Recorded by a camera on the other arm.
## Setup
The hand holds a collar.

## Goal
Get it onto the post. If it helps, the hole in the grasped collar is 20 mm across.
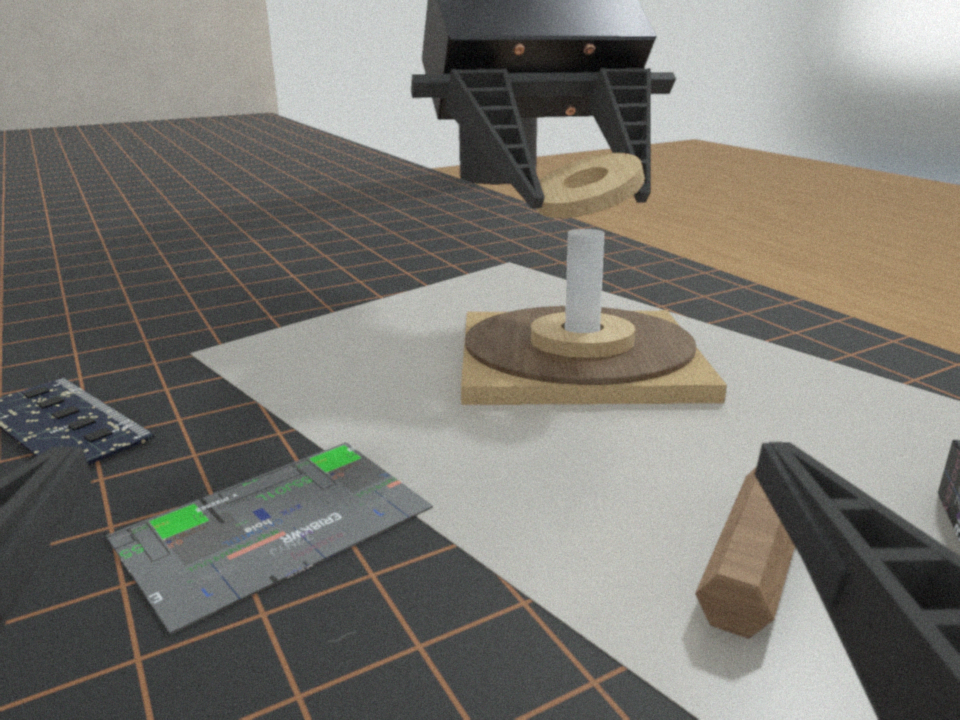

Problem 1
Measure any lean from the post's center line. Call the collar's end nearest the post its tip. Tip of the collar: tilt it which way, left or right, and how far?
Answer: 15.6° to the left

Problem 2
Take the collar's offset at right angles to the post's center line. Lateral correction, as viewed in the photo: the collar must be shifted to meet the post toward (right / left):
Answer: Left

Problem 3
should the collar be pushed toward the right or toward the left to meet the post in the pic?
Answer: toward the left

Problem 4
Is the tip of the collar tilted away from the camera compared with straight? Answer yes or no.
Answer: yes

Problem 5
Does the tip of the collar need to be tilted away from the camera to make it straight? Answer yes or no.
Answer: no

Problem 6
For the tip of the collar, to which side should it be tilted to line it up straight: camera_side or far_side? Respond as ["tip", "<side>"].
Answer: ["tip", "camera_side"]
